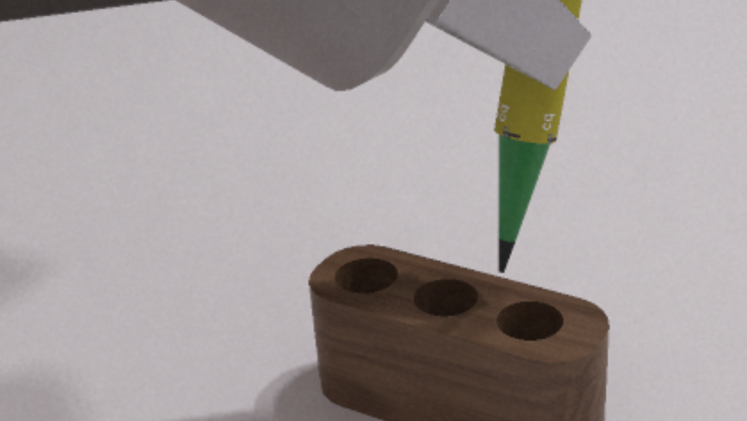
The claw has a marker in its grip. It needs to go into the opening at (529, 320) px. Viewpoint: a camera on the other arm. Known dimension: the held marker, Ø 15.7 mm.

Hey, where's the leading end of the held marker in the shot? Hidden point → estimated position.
[501, 271]

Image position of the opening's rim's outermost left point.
[496, 320]

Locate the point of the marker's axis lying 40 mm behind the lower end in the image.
[528, 118]

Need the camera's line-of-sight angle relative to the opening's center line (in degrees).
54°

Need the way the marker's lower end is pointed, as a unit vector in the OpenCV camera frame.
[-0.17, 0.95, 0.26]

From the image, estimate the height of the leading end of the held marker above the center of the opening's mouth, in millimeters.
8.6 mm

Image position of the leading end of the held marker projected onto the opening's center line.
[530, 292]

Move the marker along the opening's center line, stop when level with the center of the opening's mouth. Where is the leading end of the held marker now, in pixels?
[501, 299]

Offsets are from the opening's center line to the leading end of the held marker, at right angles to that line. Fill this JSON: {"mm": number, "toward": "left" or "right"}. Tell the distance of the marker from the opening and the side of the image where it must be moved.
{"mm": 7.2, "toward": "right"}

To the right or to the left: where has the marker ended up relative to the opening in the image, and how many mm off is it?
To the left, 7.2 mm

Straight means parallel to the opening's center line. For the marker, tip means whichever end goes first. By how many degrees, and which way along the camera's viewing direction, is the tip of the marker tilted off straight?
17° toward the camera

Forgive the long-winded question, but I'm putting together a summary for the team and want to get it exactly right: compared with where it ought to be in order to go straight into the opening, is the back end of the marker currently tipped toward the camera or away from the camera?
Away

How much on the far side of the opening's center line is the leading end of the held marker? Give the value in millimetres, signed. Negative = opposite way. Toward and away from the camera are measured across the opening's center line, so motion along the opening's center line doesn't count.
9.3

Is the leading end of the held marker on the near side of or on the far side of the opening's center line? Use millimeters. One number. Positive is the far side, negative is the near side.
9.3

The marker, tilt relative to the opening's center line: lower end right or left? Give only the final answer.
Left
